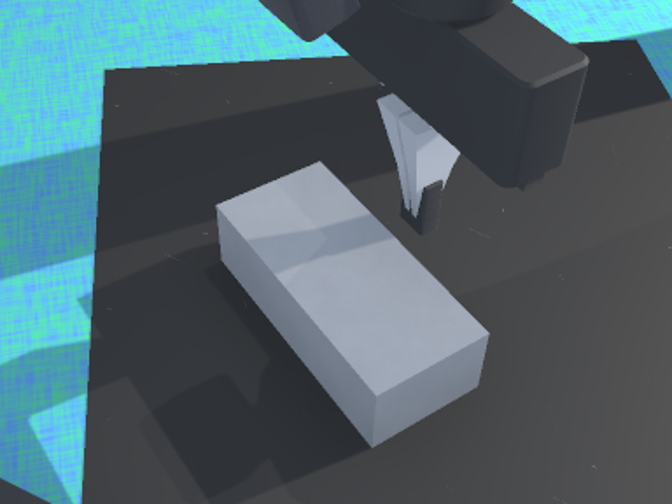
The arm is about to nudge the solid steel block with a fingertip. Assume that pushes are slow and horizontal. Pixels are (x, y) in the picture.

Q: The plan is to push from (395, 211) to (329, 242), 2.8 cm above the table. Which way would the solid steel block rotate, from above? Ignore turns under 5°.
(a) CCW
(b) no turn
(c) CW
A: a

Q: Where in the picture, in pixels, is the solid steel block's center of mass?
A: (344, 293)

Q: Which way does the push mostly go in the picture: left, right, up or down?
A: left
